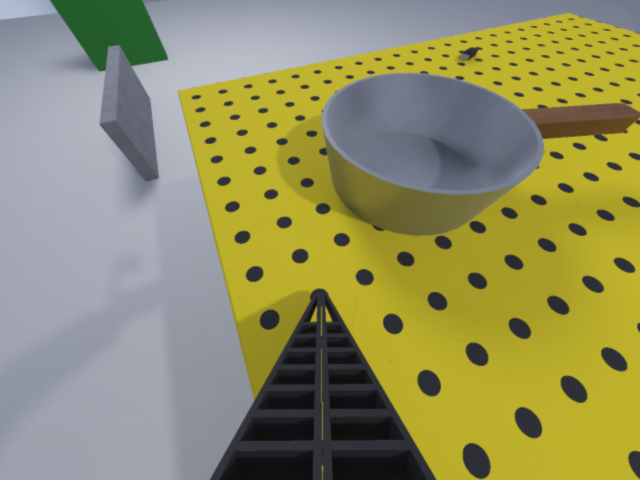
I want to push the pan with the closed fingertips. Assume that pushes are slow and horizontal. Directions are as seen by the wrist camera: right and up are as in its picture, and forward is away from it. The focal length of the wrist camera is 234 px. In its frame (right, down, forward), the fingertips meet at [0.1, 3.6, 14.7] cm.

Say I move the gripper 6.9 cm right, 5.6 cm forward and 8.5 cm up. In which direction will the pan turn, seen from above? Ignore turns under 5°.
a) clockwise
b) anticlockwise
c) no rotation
c
